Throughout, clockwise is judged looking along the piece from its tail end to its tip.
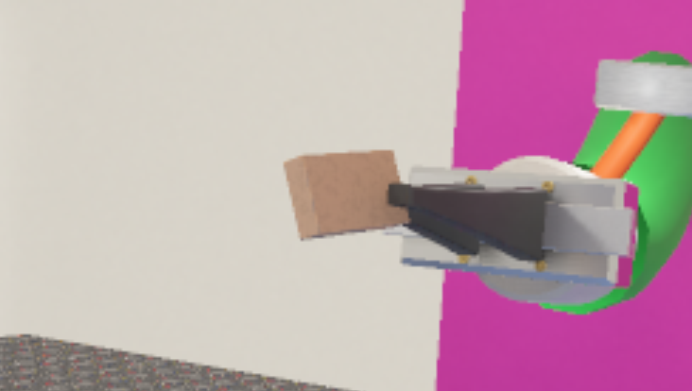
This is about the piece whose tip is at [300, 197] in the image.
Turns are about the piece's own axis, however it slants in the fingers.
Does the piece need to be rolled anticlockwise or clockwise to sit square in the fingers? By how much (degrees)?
19° anticlockwise
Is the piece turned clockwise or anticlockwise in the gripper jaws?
clockwise
